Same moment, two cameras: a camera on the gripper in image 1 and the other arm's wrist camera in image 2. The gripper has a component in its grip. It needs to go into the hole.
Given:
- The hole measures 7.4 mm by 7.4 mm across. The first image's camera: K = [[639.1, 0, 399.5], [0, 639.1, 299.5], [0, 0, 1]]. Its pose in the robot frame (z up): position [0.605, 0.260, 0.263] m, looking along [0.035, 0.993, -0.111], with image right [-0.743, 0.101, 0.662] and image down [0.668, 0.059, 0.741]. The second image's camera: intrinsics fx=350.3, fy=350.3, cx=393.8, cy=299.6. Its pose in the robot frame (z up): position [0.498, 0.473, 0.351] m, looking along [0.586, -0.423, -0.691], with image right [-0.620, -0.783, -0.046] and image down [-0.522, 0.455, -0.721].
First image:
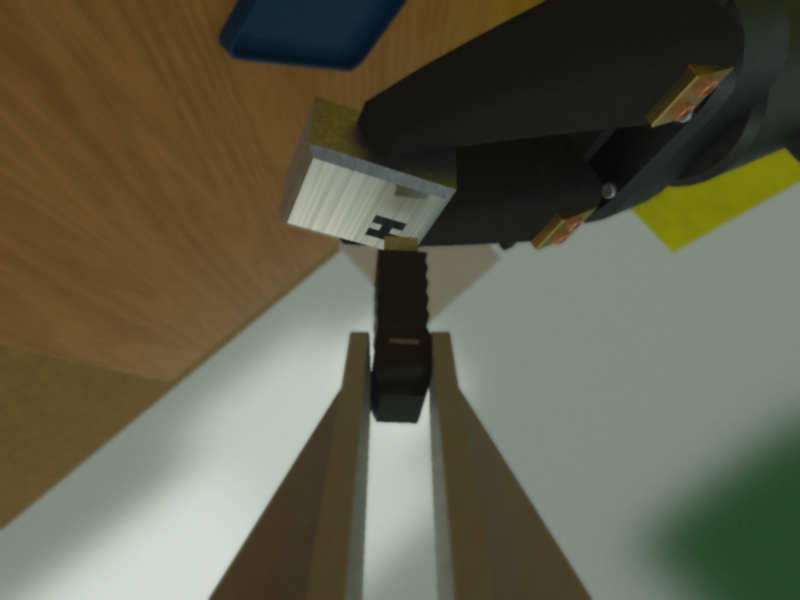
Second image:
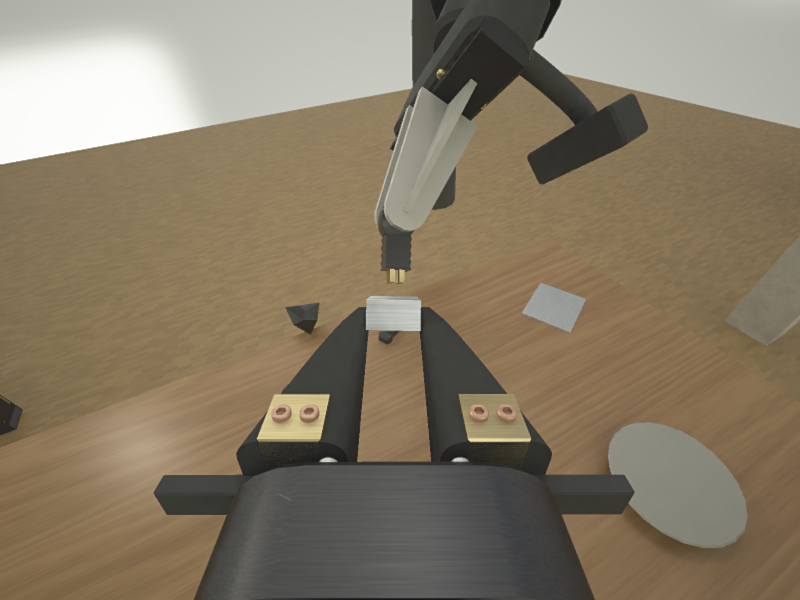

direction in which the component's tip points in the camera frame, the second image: [-0.03, 1.00, -0.06]
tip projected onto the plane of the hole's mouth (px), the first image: (400, 221)
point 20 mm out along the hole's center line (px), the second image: (387, 257)

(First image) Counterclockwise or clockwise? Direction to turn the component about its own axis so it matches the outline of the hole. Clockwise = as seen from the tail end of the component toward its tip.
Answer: clockwise

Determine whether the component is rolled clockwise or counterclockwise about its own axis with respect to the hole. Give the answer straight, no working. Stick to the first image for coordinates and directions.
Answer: counterclockwise
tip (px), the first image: (399, 246)
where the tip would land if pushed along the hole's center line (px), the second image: (394, 297)
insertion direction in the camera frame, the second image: [-0.02, 1.00, -0.09]

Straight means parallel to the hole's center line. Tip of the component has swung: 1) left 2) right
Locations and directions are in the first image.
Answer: 1

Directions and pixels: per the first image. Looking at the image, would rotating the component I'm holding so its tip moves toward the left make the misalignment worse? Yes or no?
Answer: Yes

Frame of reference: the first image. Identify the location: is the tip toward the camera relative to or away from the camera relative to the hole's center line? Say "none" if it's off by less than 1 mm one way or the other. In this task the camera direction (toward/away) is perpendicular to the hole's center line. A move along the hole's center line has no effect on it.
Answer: toward
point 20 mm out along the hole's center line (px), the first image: (381, 302)
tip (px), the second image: (395, 282)
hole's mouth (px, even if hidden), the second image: (387, 297)
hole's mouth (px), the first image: (385, 229)
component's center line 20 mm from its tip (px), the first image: (399, 325)
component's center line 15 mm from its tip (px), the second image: (395, 252)
